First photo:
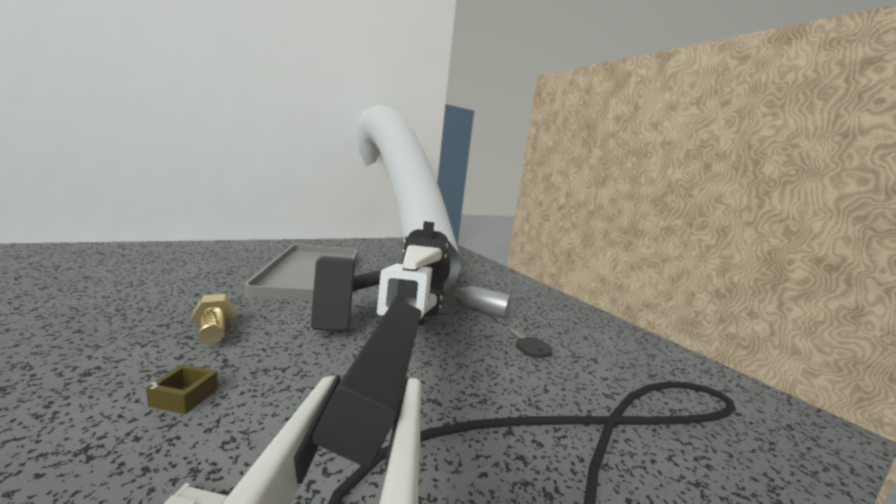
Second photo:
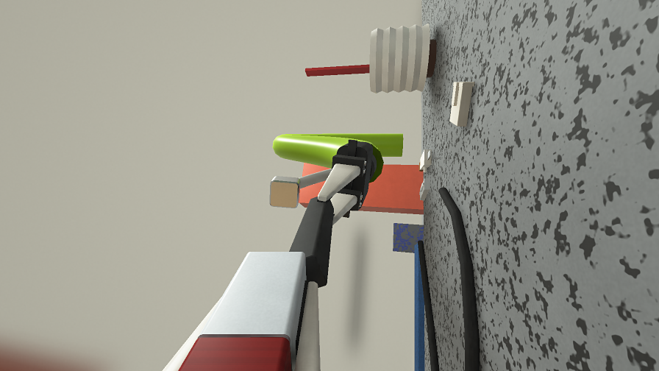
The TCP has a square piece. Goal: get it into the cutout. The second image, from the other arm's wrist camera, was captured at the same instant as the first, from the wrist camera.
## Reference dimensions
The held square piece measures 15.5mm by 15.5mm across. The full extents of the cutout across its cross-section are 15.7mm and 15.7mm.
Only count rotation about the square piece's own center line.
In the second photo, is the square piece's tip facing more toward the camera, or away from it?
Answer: Toward
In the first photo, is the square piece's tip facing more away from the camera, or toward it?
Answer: Away
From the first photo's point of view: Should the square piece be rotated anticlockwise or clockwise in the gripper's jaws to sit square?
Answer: Anticlockwise
